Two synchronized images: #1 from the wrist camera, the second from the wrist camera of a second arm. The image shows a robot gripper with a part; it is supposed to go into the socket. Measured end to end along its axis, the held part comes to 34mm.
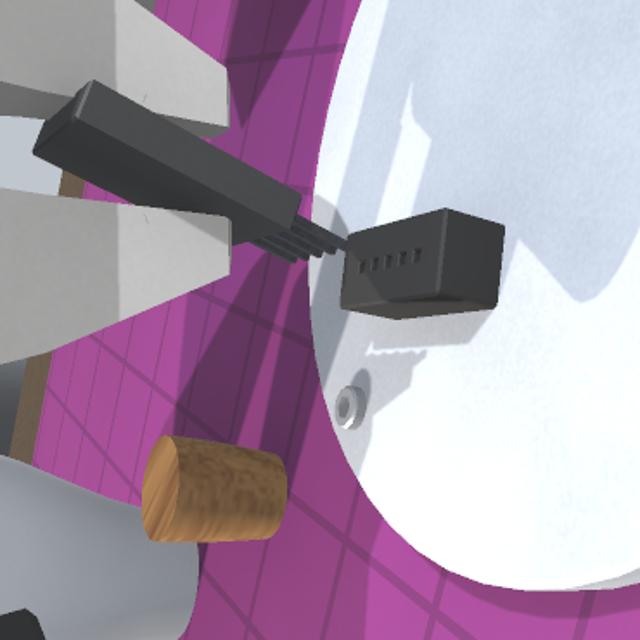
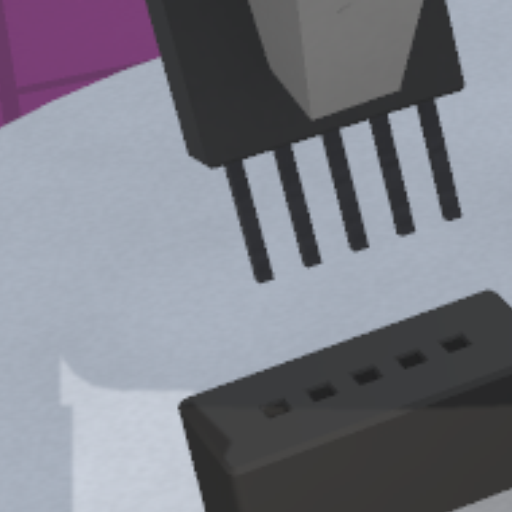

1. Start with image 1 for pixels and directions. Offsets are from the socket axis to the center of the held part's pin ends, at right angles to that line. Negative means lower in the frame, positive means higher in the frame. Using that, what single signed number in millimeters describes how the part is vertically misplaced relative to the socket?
-1.1 mm

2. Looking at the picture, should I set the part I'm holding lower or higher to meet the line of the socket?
higher

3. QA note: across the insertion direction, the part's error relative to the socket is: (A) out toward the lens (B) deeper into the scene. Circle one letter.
A

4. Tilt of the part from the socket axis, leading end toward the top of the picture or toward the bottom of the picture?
Down

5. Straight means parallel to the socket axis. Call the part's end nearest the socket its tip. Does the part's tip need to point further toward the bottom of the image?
No
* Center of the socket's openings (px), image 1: [387, 261]
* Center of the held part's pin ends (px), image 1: [320, 254]
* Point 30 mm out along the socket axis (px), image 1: [171, 209]
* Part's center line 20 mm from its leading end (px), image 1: [178, 180]
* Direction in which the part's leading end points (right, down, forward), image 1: [0.76, 0.34, 0.55]
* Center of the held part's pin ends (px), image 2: [359, 248]
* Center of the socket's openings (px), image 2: [366, 375]
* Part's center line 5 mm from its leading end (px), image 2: [341, 177]
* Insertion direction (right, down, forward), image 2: [0.11, 0.74, 0.67]
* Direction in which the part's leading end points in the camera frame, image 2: [0.19, 0.85, 0.49]
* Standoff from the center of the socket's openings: 10.5 mm
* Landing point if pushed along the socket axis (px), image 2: [385, 379]
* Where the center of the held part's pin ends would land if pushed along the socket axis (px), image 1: [390, 270]

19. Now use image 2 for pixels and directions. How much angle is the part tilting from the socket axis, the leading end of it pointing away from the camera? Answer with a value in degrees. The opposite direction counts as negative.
-13

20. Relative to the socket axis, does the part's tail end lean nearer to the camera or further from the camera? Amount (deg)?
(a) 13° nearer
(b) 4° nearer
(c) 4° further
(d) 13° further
d
